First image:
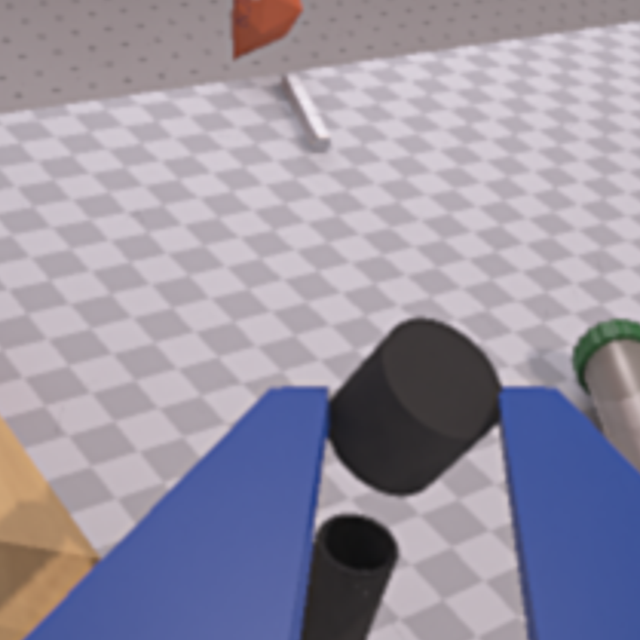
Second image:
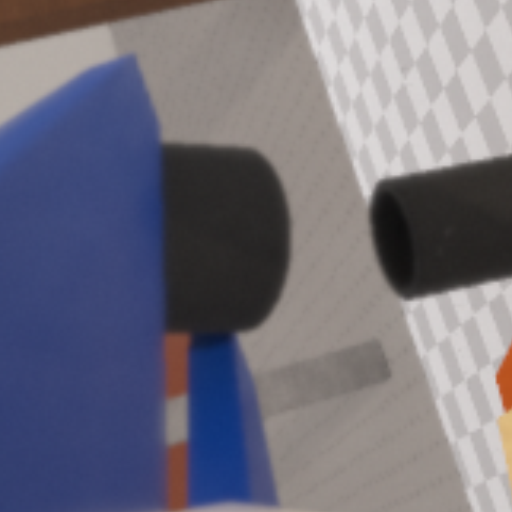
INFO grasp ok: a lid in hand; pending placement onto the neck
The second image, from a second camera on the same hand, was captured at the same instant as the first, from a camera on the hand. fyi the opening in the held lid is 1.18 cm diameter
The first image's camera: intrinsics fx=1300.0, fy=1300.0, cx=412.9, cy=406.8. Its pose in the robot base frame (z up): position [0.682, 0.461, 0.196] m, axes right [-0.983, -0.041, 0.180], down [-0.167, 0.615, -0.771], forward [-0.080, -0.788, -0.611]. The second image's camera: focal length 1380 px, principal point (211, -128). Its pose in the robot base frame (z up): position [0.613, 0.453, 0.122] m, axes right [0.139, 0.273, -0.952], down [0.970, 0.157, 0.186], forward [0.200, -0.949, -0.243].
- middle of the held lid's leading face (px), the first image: (383, 438)
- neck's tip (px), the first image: (358, 543)
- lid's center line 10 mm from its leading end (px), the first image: (424, 396)
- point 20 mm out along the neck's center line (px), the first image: (398, 429)
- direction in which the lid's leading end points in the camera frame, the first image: [-0.51, 0.51, 0.69]
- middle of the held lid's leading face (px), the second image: (243, 238)
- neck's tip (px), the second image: (393, 239)
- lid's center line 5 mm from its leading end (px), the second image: (197, 237)
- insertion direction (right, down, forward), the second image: [0.95, -0.11, 0.30]
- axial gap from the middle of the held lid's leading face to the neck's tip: 12.1 mm
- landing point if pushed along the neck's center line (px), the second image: (362, 214)
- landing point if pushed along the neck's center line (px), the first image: (360, 505)

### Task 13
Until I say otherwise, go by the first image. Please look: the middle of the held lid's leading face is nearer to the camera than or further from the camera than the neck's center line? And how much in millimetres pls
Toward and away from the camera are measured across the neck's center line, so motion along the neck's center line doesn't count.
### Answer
further, 6.7 mm

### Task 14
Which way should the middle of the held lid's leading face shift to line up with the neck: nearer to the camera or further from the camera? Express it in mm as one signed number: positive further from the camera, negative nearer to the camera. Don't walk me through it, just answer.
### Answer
-6.7

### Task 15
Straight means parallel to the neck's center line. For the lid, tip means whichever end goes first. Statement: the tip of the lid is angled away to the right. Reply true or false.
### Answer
false

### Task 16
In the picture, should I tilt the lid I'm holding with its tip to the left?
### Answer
No

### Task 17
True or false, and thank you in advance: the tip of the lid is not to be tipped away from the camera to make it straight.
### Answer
True

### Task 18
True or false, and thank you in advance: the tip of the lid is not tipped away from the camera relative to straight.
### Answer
False

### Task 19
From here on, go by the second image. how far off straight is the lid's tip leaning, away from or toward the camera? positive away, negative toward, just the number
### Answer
+16°

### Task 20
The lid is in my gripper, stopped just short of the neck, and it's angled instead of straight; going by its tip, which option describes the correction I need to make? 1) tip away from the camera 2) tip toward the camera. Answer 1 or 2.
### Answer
2
